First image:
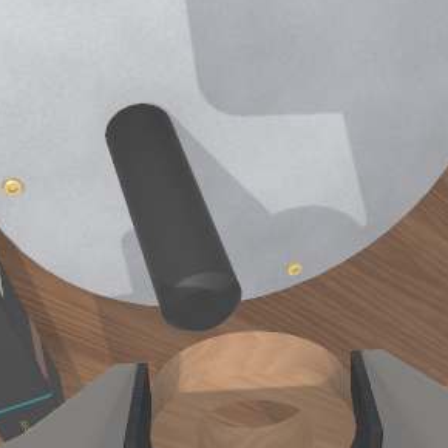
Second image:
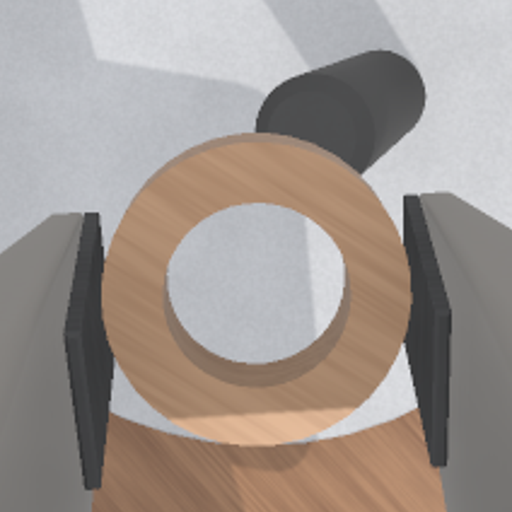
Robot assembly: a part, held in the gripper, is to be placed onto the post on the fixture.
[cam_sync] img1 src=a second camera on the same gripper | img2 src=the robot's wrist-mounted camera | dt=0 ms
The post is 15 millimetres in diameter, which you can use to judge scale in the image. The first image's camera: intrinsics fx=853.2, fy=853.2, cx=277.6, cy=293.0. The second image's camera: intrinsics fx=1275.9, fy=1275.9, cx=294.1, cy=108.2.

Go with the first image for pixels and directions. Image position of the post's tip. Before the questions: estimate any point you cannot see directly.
(205, 310)
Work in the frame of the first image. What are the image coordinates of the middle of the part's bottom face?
(251, 394)
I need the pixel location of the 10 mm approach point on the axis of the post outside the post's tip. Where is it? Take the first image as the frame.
(220, 351)
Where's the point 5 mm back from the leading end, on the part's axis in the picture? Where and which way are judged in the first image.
(253, 421)
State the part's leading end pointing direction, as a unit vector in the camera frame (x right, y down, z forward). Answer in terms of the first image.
[-0.06, -0.73, 0.68]
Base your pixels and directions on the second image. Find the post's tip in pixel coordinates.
(311, 136)
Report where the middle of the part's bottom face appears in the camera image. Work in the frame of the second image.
(256, 277)
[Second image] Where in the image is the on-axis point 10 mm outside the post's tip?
(293, 147)
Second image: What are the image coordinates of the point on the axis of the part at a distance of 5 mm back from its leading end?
(256, 289)
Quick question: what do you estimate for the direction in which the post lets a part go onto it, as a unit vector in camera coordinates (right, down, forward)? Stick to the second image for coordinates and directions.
[0.22, -0.10, 0.97]
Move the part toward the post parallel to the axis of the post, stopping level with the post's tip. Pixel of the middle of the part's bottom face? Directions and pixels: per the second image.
(311, 225)
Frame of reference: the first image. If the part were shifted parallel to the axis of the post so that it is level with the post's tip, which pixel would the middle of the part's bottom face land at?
(203, 267)
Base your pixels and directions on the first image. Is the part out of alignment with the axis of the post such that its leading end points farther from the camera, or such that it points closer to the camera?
Farther
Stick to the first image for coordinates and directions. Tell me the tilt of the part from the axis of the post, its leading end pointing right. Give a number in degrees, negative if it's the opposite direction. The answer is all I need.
14
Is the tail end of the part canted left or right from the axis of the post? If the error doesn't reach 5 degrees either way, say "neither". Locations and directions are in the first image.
Left
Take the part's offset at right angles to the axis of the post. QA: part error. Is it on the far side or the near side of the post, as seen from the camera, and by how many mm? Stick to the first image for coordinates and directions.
Near side, 10.6 mm
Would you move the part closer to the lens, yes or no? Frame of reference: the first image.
No
